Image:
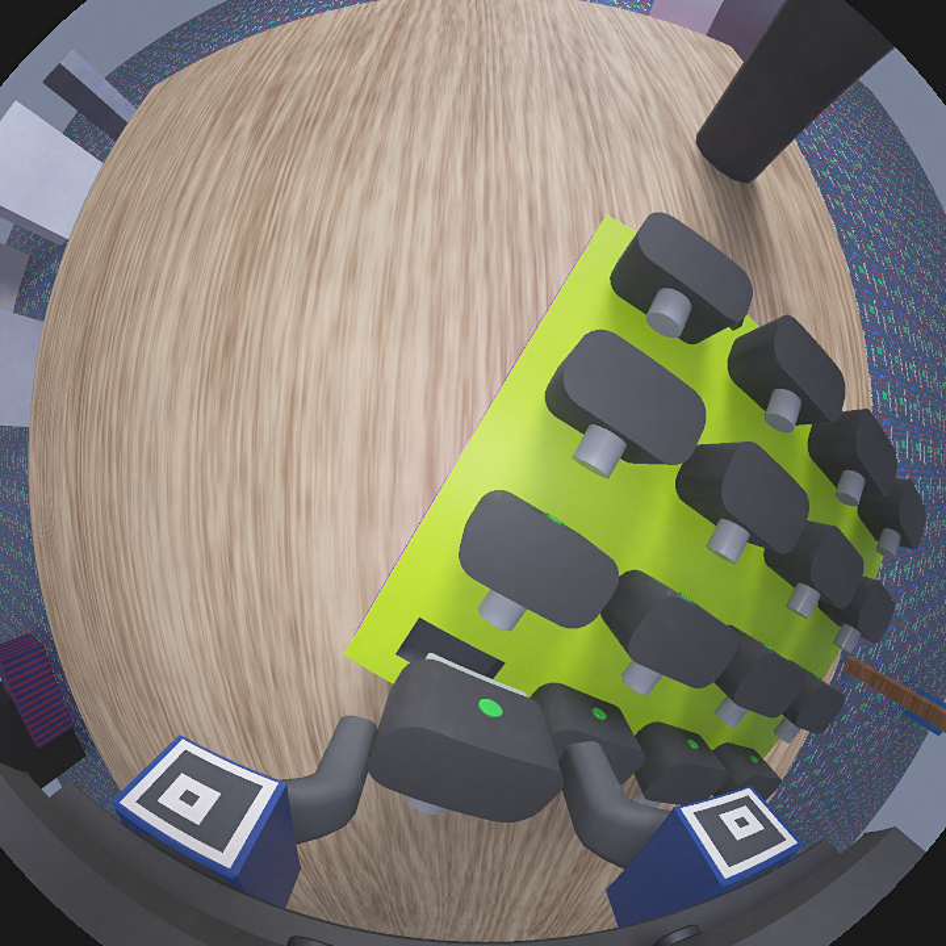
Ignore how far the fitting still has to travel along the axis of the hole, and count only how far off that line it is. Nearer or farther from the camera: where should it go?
farther

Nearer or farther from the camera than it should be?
nearer

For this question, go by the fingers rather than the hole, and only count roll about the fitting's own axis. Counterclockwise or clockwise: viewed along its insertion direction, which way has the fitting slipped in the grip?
It has slipped clockwise in the grip.

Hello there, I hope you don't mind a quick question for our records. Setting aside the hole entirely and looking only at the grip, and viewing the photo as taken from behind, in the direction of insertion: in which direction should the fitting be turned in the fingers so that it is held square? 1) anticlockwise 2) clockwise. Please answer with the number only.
1

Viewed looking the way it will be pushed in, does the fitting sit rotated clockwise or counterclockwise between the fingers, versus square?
clockwise

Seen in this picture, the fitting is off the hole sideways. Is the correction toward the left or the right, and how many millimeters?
Toward the left, 5.4 mm

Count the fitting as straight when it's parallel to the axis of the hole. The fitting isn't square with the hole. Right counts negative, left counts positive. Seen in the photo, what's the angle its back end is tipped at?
-2.9°

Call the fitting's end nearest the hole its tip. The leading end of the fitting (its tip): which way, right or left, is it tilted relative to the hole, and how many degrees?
Left, 2.9°

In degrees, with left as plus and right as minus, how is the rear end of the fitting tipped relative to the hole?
-2.9°

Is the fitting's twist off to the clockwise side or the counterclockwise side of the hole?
counterclockwise

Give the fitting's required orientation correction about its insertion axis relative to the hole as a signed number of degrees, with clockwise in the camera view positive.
2.5°
